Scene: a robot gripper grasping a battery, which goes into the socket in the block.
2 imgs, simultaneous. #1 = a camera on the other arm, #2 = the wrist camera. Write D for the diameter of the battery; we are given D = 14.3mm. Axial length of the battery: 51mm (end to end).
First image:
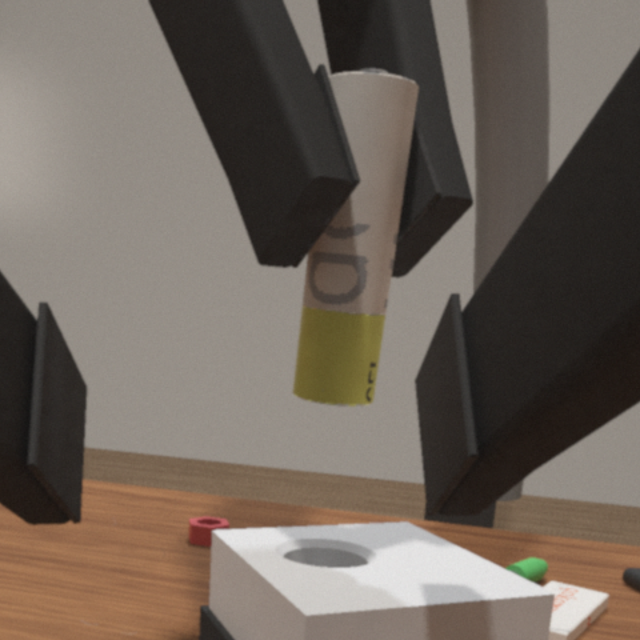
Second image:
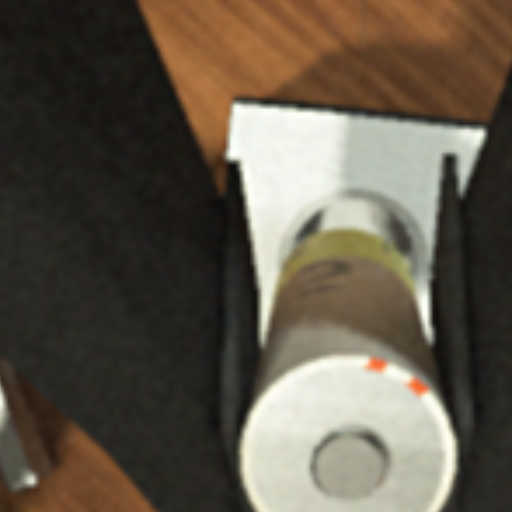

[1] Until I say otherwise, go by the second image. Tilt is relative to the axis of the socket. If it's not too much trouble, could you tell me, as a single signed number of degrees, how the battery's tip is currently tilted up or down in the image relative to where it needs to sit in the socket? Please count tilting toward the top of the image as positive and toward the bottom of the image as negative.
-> +6°
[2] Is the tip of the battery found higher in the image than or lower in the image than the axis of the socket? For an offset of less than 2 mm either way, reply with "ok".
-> ok
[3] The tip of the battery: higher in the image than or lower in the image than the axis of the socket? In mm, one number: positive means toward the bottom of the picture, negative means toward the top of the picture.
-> 0
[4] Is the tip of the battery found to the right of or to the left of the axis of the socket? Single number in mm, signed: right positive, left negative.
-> -1
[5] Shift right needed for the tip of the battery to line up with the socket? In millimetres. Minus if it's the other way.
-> 1
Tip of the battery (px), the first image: x=332, y=398
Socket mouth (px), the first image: x=326, y=552
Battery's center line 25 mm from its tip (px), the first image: x=351, y=249
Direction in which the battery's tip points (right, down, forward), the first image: [-0.09, 0.94, 0.32]
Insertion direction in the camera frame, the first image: [-0.05, 0.97, 0.24]
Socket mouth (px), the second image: x=353, y=264
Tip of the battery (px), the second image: x=344, y=295
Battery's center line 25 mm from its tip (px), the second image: x=346, y=360
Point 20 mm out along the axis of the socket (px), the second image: x=356, y=283
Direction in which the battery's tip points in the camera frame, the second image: [-0.01, -0.38, 0.93]
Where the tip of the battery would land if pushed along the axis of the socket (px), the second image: x=343, y=266
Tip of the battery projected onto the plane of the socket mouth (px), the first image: x=321, y=553
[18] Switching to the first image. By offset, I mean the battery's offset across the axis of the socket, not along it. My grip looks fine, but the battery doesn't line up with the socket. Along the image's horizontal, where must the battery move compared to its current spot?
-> To the right of it.
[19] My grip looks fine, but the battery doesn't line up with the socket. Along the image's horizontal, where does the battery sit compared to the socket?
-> To the left of it.
